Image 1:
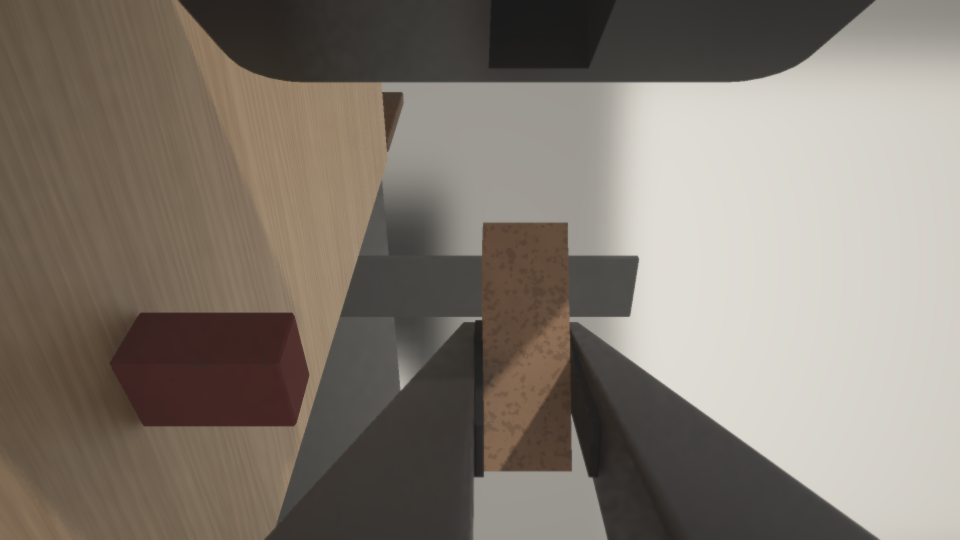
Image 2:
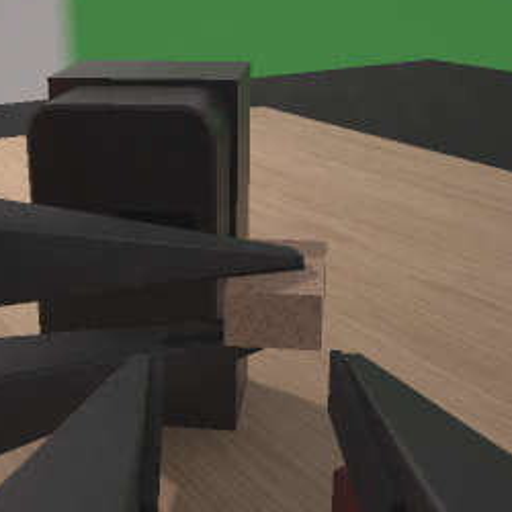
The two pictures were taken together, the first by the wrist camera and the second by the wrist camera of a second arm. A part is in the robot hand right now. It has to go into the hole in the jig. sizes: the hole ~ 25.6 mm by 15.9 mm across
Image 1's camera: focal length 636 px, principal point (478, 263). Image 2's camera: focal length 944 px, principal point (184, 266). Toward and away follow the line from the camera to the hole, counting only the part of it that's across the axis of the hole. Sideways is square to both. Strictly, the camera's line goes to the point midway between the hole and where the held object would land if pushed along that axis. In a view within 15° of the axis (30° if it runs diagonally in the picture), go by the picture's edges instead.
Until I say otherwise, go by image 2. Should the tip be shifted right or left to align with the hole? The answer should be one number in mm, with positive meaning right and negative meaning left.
-41

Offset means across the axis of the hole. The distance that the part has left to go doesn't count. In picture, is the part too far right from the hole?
Yes
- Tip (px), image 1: (520, 233)
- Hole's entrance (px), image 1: (547, 29)
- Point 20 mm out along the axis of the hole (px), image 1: (549, 169)
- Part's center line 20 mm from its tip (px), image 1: (521, 333)
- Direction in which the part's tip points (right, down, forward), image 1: [0.00, -0.99, 0.12]
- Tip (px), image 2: (283, 264)
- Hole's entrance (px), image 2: (156, 234)
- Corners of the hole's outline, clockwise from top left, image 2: (117, 209), (194, 212), (195, 258), (119, 255)
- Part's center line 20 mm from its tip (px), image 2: (278, 287)
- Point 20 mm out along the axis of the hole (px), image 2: (144, 253)
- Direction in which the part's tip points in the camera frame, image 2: [0.16, -0.34, 0.93]
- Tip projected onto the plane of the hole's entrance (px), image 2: (287, 241)
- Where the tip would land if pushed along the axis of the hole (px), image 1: (519, 131)

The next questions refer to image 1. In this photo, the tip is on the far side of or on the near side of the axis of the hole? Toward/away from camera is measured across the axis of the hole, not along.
Far side
